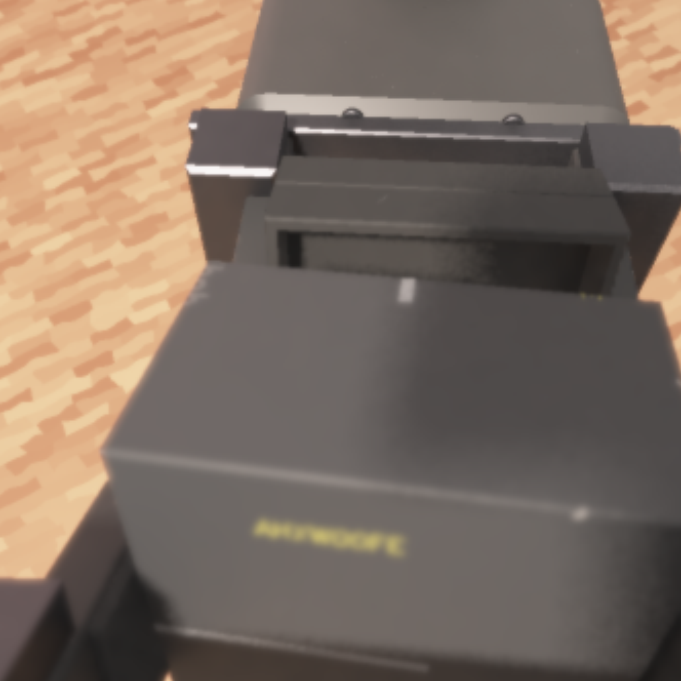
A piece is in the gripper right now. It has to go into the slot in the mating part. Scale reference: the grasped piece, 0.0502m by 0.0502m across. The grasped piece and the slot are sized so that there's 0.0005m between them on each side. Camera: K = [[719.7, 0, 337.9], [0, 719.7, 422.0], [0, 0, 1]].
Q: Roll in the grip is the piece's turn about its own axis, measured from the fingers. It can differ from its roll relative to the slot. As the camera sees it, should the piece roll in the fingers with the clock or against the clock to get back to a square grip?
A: against the clock
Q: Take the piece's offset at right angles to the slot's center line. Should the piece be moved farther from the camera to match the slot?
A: Yes
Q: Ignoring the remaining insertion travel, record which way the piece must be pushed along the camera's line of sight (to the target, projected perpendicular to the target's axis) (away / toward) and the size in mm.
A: Away, 11.7 mm
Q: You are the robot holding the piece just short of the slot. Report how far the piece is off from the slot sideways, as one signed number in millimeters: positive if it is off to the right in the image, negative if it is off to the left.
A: -2.9 mm
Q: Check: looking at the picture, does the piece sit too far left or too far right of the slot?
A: Too far left
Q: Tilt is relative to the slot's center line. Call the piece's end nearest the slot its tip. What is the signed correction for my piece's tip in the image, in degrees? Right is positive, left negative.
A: -5.2°
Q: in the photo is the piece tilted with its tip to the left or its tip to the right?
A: right
